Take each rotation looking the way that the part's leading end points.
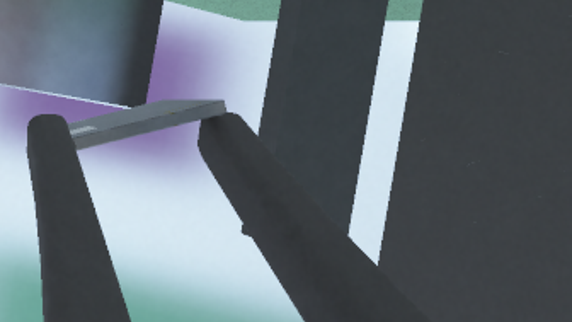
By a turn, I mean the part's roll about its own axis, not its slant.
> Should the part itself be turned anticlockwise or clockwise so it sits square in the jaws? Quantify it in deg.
13.5° clockwise

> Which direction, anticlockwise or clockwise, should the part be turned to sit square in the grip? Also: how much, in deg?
13.5° clockwise
